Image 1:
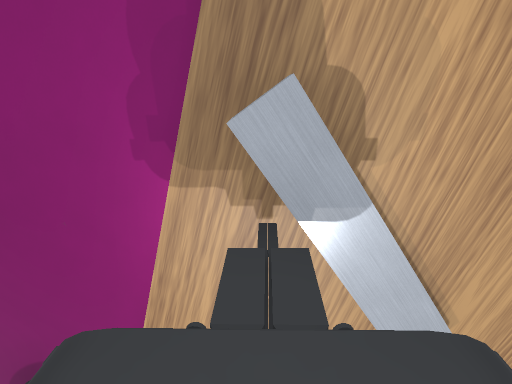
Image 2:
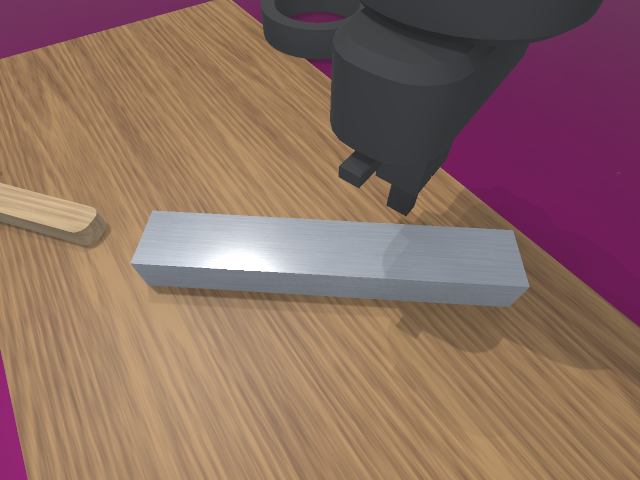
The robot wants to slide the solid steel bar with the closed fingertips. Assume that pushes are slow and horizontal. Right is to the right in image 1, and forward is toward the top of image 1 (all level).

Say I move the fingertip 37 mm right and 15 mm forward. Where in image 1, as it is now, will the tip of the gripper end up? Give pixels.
(346, 207)

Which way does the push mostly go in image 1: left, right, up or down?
right

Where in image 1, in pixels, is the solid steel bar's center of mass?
(361, 250)

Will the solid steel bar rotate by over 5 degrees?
Yes
